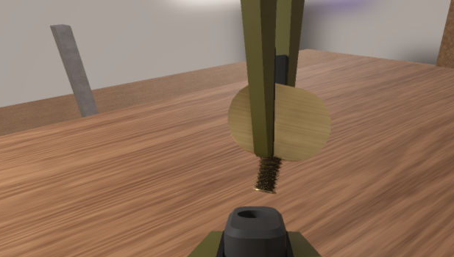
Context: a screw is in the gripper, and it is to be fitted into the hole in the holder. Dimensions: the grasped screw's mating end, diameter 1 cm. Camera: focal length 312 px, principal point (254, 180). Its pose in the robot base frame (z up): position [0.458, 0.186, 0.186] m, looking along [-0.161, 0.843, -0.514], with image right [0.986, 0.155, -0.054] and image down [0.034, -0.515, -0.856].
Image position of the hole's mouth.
(251, 214)

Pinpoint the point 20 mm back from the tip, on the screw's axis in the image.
(274, 141)

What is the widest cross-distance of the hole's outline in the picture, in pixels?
29

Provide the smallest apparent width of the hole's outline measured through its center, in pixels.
8

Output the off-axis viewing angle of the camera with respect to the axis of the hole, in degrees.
75

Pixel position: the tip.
(264, 191)

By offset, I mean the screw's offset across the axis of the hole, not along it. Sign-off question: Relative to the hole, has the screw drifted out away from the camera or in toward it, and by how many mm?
Out away from the camera, 5 mm

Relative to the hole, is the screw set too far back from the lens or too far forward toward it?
Too far back from the lens, 5 mm.

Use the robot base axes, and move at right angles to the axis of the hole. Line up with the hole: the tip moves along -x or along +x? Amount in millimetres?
4 mm -x

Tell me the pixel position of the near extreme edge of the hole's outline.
(251, 218)

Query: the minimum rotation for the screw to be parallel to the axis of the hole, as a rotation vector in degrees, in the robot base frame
[11, -9, 4]

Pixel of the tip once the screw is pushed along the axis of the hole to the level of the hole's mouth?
(264, 211)

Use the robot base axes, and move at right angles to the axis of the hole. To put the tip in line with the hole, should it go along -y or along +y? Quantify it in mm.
5 mm -y

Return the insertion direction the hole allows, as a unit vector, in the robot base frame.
[0.00, -0.37, -0.93]

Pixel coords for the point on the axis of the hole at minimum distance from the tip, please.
(251, 194)

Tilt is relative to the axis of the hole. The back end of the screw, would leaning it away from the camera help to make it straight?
No

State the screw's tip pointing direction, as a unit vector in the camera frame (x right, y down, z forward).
[-0.21, 0.98, -0.01]
